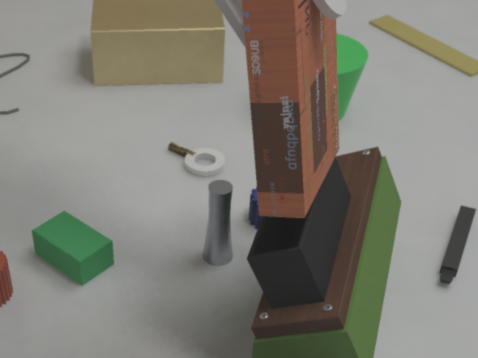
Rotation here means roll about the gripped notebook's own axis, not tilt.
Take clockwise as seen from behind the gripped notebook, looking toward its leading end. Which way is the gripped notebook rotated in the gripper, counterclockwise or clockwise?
counterclockwise
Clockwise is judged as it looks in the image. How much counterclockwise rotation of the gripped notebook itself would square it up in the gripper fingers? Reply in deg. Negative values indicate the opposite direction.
-6
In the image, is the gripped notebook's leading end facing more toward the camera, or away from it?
away
